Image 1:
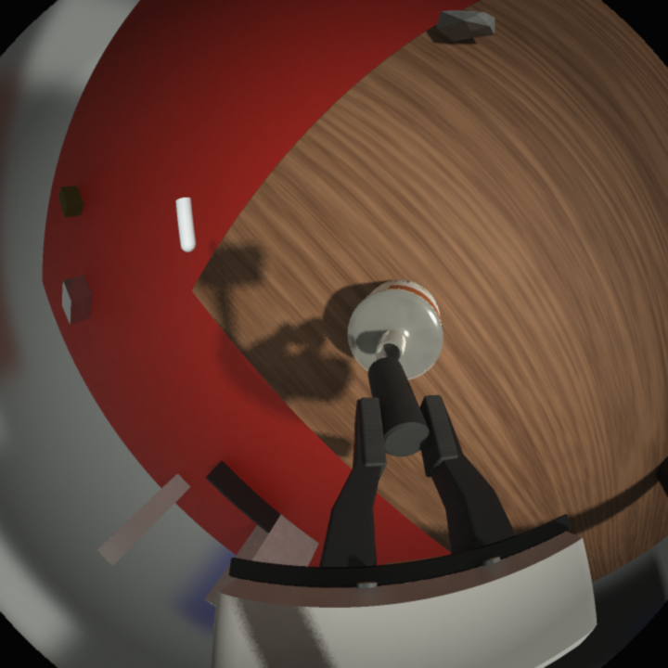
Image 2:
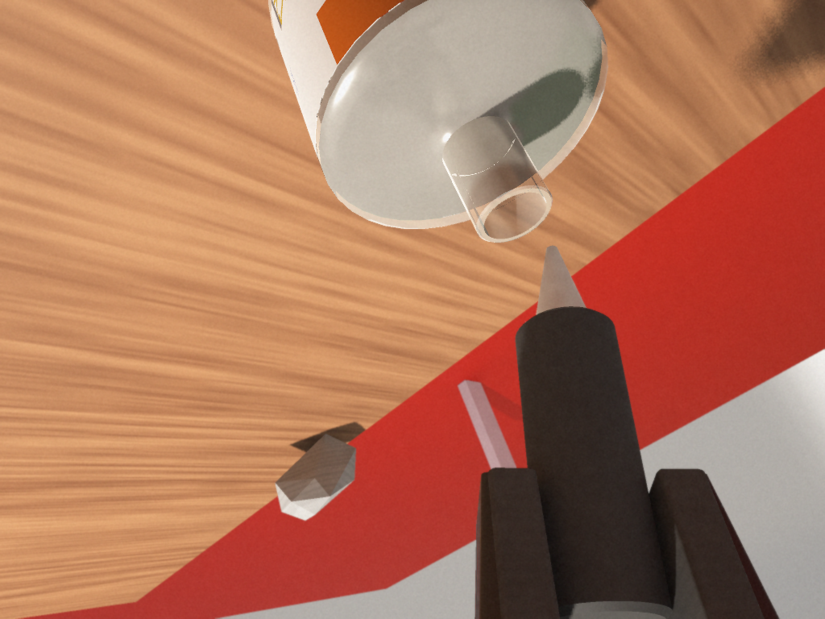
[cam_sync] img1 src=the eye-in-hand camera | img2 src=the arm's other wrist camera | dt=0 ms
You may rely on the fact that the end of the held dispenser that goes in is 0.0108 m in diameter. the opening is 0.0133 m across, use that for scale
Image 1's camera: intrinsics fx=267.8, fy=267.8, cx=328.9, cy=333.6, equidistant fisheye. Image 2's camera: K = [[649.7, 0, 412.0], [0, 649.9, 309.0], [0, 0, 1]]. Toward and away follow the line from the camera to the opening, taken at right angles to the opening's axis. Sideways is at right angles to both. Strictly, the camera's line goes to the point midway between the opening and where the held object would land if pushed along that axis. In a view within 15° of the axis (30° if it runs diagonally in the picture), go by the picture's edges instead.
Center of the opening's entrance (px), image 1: (389,354)
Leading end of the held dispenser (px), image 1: (379,353)
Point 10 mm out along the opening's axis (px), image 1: (386,361)
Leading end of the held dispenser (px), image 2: (551,249)
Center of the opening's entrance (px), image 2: (515,216)
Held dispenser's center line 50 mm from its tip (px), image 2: (589,500)
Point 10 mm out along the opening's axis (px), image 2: (535,255)
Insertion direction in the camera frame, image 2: [-0.31, -0.81, 0.50]
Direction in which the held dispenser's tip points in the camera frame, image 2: [0.01, -0.82, 0.57]
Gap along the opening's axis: 8 mm
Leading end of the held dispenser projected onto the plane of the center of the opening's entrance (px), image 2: (535,219)
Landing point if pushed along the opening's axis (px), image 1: (381,348)

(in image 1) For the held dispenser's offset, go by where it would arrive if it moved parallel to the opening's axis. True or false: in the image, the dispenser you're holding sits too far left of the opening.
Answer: True

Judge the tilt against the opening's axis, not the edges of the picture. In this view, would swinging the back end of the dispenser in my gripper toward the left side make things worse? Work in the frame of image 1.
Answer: No

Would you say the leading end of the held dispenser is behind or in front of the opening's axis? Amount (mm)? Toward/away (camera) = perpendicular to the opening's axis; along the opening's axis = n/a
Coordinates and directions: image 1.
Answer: In front, 1 mm

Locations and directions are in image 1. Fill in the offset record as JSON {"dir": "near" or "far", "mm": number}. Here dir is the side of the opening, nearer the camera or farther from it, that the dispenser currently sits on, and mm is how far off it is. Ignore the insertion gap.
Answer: {"dir": "near", "mm": 1}
